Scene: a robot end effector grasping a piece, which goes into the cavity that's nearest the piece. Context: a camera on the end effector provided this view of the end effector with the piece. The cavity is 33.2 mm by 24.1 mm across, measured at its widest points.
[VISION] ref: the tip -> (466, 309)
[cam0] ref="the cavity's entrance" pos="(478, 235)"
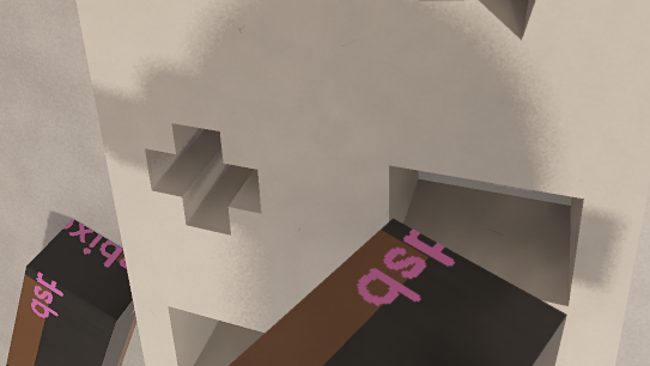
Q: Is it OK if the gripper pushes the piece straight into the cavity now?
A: No. Tilt the piece's rear end 21° to the right, pivoting on its tip. Turn it 4° anticlockwise, as seen from its rear end. Move the piece 4.5 mm nearer to the camera. Then guide it straight in.
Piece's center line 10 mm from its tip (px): (435, 346)
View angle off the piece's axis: 51°
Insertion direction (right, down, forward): [0.37, -0.40, 0.84]
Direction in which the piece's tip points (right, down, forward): [0.68, -0.33, 0.65]
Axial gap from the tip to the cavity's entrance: 13.8 mm
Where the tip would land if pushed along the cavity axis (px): (477, 254)
